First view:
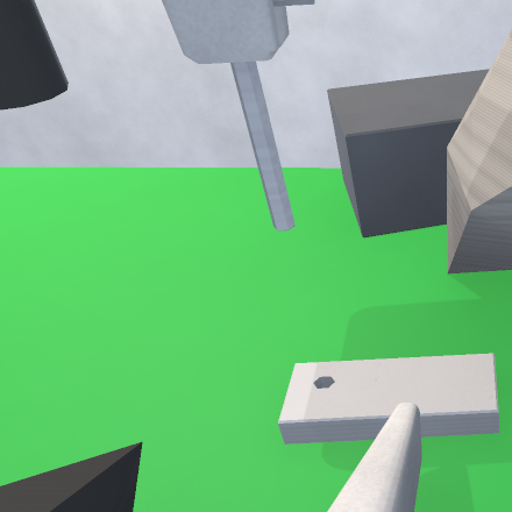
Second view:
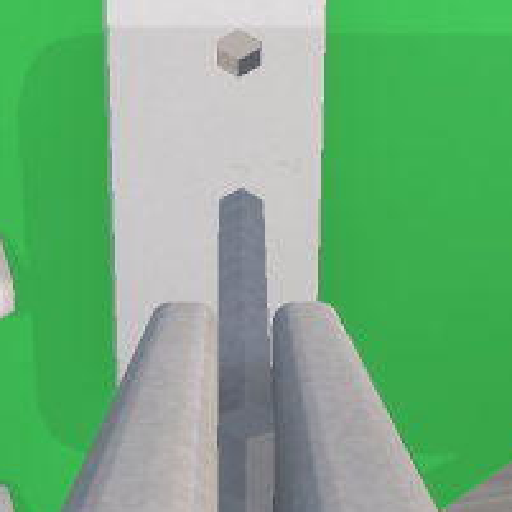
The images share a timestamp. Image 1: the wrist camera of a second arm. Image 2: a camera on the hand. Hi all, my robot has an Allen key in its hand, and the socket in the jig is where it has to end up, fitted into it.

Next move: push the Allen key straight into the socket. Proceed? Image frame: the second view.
Yes. It's lined up and straight, so slide it straight in.

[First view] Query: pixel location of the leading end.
[284, 227]

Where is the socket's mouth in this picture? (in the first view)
[324, 382]

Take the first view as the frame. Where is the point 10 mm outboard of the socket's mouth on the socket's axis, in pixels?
[315, 347]

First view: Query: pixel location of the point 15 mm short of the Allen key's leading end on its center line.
[265, 149]

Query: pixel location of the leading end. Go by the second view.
[240, 210]

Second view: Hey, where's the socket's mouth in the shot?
[238, 53]

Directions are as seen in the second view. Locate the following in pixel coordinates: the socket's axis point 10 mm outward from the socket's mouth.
[239, 88]

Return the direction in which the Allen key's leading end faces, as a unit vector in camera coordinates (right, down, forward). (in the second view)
[0.00, -0.50, 0.87]

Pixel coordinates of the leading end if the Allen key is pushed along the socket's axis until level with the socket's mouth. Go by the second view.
[238, 53]

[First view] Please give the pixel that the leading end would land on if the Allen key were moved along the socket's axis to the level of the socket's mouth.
[324, 382]
